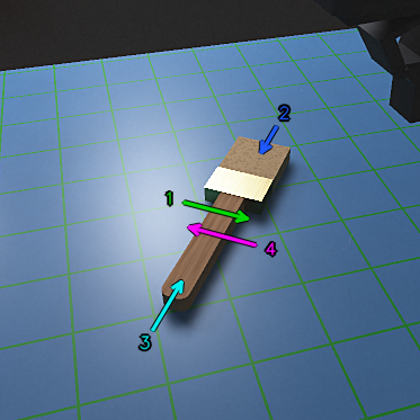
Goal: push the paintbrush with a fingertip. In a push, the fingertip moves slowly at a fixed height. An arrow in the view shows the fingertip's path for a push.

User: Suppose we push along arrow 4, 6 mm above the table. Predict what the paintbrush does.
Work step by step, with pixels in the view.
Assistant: The push goes from (255, 245) to (189, 227).
In the view, it goes mostly left.
The center of mass is at (233, 200).
The push's line passes below the center of mass.
Pushing left, below the center of mass, turns it clockwise.
Answer: It slides, and turns clockwise by about 25° (seen from above).
